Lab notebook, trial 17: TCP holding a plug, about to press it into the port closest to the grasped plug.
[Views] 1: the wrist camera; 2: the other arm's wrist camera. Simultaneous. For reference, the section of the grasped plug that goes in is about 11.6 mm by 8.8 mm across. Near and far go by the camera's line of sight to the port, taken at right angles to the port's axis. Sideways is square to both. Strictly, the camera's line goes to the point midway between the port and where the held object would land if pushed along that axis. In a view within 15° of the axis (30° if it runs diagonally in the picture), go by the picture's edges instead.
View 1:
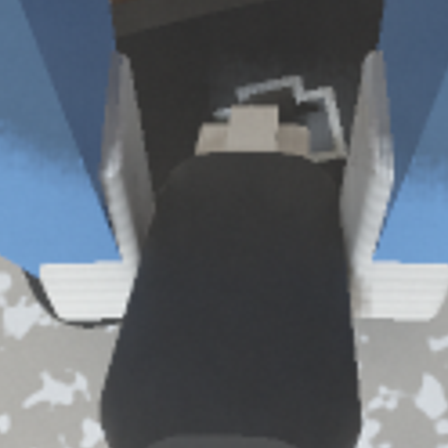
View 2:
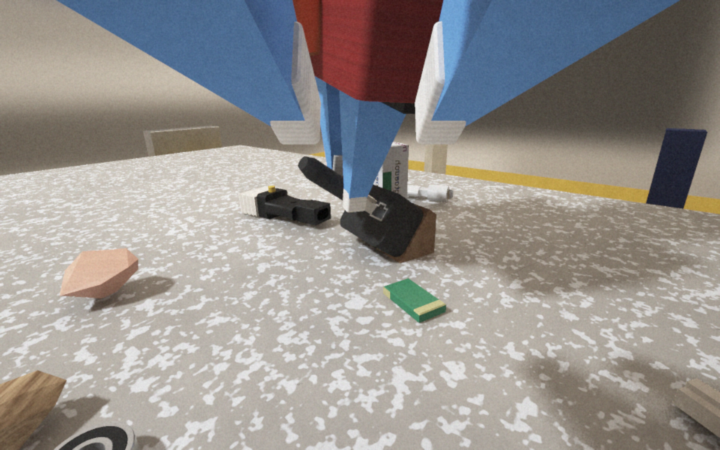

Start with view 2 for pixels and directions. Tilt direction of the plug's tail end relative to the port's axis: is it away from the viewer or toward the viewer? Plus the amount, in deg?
2° away
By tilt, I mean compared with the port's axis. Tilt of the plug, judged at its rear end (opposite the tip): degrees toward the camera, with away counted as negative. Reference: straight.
-2°
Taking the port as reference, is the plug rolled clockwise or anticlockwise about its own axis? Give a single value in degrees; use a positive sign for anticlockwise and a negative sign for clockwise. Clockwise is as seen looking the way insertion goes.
-14
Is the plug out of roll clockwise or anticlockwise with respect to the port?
Clockwise
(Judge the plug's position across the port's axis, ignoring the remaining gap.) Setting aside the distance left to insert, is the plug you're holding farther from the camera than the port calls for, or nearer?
Farther
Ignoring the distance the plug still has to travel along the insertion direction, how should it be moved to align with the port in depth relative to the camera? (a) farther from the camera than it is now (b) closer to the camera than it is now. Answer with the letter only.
b
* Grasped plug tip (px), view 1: (255, 150)
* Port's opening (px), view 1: (280, 133)
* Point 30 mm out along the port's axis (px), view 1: (289, 250)
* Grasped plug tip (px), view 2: (370, 206)
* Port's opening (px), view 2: (378, 212)
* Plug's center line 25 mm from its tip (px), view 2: (342, 188)
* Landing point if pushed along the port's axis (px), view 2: (376, 210)
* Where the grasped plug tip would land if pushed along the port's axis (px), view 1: (255, 133)
